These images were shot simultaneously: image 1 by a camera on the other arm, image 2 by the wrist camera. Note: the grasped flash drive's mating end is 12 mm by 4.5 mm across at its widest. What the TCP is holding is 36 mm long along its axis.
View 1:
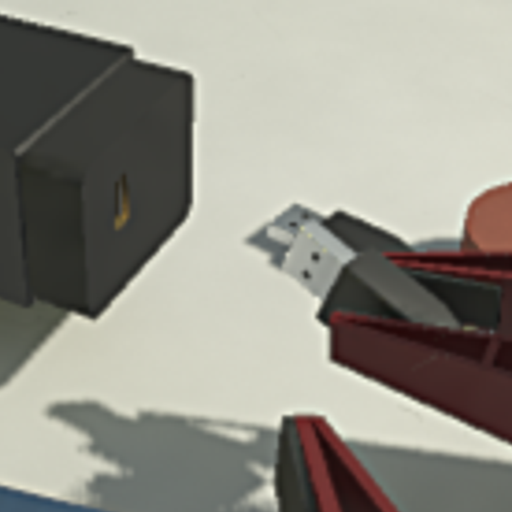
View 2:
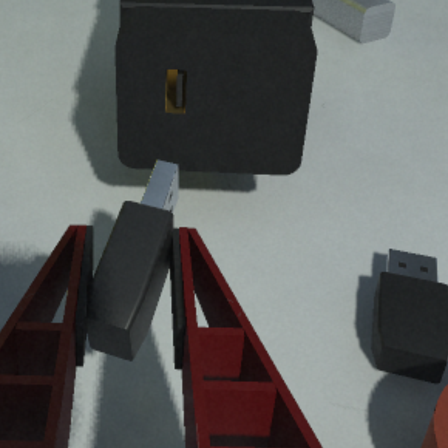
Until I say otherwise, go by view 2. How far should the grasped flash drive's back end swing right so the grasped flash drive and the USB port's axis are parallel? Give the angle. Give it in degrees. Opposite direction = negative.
+12.9
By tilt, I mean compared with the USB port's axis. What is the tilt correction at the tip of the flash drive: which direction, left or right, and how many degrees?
Left, 12.9°
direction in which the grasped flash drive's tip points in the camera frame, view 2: [0.32, -0.75, 0.58]
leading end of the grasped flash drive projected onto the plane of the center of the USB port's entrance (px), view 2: (176, 80)
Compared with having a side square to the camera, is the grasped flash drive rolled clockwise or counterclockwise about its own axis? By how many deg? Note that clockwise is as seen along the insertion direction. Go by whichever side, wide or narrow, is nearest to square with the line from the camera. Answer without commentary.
counterclockwise, 12.0 deg
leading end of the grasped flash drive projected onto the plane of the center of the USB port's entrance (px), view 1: (121, 188)
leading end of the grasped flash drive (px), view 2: (168, 178)
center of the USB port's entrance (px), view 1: (121, 201)
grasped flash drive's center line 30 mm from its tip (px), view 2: (119, 310)
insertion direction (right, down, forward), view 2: [0.09, -0.55, 0.83]
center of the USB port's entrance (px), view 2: (175, 91)
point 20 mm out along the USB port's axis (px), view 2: (172, 136)
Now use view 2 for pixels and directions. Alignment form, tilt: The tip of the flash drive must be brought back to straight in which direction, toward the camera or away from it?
The tip must be brought back 18.3° away from the camera.
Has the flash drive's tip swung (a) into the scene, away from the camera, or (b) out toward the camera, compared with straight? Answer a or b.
b
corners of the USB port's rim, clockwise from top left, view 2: (165, 69), (186, 70), (185, 113), (165, 112)
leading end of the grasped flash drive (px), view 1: (296, 243)
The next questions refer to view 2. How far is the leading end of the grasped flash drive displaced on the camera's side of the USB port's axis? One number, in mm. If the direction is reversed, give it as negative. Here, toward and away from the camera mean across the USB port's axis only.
+3
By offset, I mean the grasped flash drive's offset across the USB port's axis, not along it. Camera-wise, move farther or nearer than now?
Farther
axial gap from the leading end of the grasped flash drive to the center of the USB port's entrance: 40 mm
